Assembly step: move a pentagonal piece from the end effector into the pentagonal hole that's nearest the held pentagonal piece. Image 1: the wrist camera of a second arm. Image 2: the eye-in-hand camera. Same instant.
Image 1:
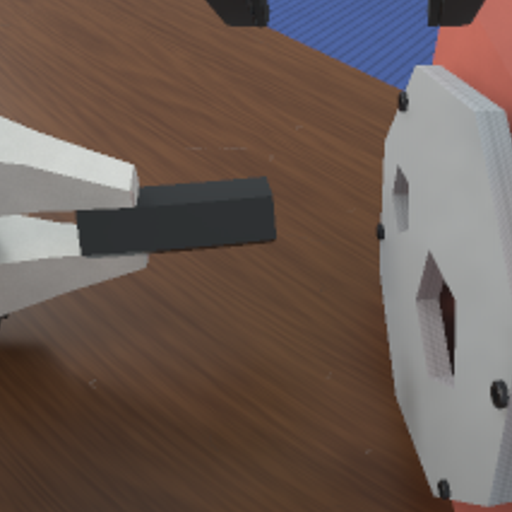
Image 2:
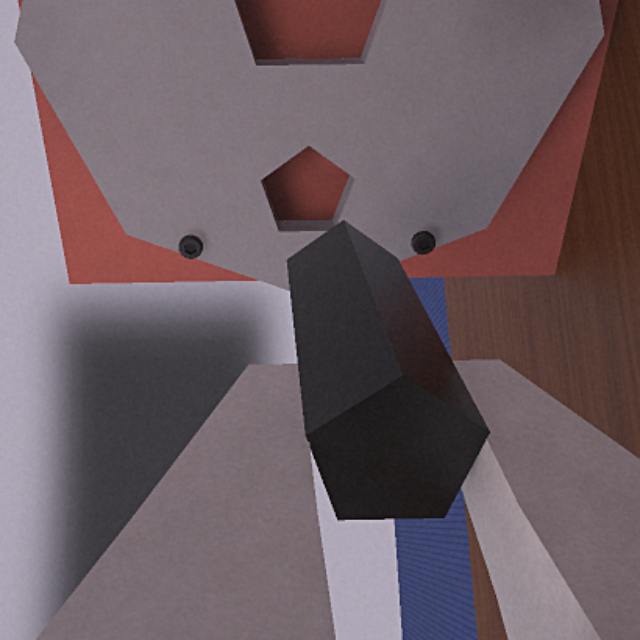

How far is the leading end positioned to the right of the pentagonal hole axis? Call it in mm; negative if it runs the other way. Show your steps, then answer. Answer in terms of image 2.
Leading end at (341, 275), pentagonal hole at (307, 194)
Gap along the axis ≈ 43.2 mm
Pushed straight in, it lands at (323, 198)
Its miss has a component of 14.0 px right
Scale that way ≈ 3.9 px/mm
Offset = 14.0 / 3.9 = 3.6 mm
Answer: 3.6

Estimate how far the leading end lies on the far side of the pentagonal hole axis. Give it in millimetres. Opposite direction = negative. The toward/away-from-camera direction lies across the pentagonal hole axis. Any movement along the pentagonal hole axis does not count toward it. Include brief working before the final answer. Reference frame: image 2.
Image 2: leading end at (341, 275), pentagonal hole at (307, 194)
Image 1: leading end at (270, 211), pentagonal hole at (401, 201)
Let g be the gap along the axis, d the offset away from image 2's camera, and s the offset to the right in image 2
s ≈ 3.6 mm
In image 2 it looks 17.5 mm out along the axis: 0.36 g + 0.93 d - 0.03 s = 17.5
In image 1 it looks 42.9 mm out along the axis: 0.97 g + 0.2 d + 0.13 s = 42.9
Solving: g = 43.3 mm, d = 2.2 mm
Answer: 2.2

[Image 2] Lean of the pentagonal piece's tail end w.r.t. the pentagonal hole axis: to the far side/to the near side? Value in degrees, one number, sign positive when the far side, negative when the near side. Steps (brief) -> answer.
If it were straight, the pentagonal piece would be seen about 28° from end-on
It's seen about 22° from end-on
Its tail end leans 28 - 22 = 6° to the near side, so its leading end points to the far side
Answer: -6
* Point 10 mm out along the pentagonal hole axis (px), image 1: (371, 202)
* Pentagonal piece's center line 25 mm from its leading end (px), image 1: (195, 218)
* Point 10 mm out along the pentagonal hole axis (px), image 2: (310, 209)
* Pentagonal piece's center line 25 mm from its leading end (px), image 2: (357, 328)
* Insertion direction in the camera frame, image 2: [-0.02, -0.52, 0.85]
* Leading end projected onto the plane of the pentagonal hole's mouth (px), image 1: (398, 206)

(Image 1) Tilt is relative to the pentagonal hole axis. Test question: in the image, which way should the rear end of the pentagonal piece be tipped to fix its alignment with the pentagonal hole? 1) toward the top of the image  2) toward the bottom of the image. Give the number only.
1

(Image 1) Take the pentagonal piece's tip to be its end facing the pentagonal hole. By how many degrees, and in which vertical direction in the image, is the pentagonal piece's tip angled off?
4° up
